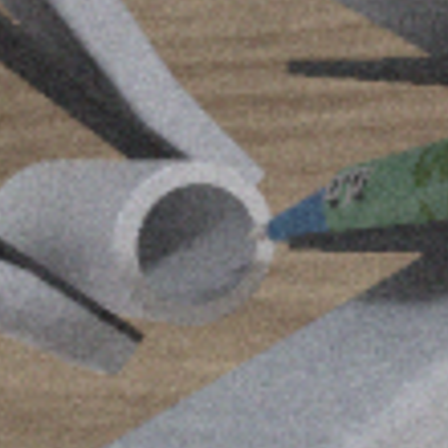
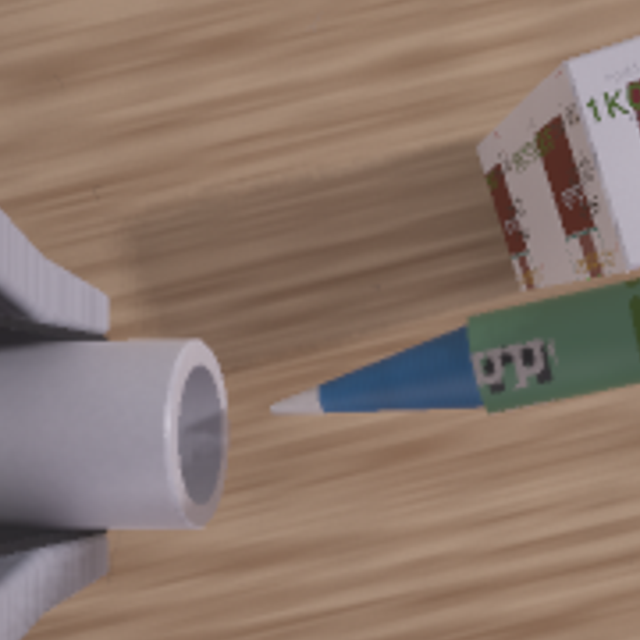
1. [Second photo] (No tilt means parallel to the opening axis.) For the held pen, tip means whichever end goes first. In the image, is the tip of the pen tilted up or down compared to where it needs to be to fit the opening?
down
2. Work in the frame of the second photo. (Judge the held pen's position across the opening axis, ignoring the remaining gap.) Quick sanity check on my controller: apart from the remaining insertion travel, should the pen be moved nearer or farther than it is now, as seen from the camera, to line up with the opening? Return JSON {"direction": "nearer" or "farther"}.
{"direction": "nearer"}
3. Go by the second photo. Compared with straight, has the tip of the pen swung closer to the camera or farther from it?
farther
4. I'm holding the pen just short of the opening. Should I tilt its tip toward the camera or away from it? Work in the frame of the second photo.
Toward the camera.
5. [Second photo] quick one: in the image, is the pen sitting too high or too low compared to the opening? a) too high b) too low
a
